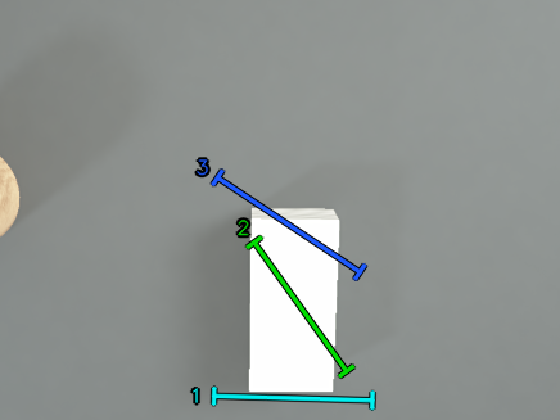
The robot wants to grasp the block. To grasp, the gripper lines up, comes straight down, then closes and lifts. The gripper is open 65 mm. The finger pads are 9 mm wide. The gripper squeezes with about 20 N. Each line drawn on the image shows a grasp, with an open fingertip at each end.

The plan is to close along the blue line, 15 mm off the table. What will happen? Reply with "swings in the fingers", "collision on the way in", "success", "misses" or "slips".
slips
